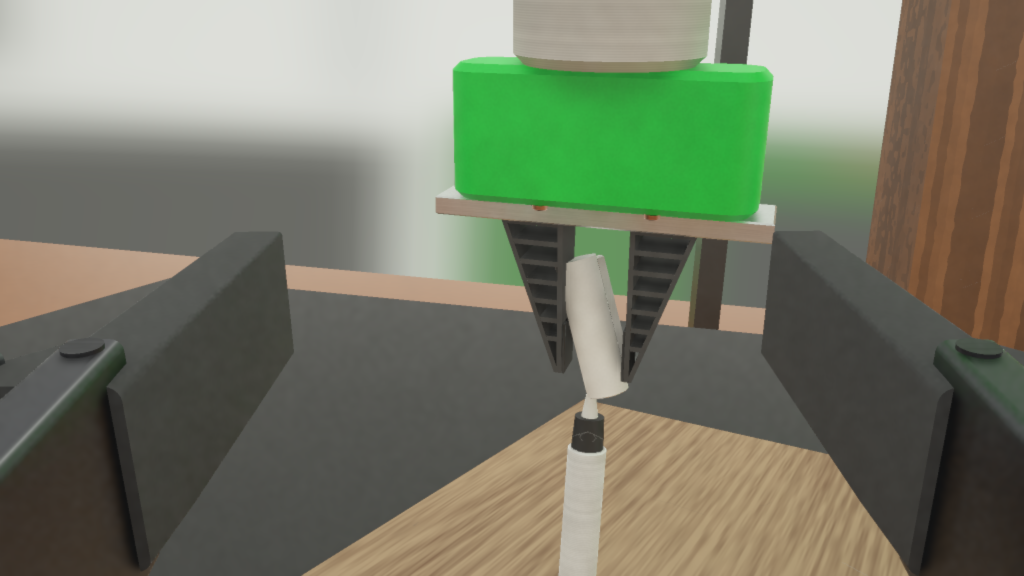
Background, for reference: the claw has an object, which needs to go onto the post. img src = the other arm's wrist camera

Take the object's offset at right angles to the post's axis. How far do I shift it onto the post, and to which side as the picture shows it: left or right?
5.5 mm to the left
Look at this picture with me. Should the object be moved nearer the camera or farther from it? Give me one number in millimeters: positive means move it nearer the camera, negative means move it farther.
-3.2 mm
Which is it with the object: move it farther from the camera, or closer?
Move it farther from the camera, 3.2 mm.
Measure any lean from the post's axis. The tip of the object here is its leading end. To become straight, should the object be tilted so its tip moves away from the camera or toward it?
It should be tilted so its tip moves away from the camera.
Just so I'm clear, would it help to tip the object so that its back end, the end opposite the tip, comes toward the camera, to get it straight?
Yes
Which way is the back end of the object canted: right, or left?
It's canted left.
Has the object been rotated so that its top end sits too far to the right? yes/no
no
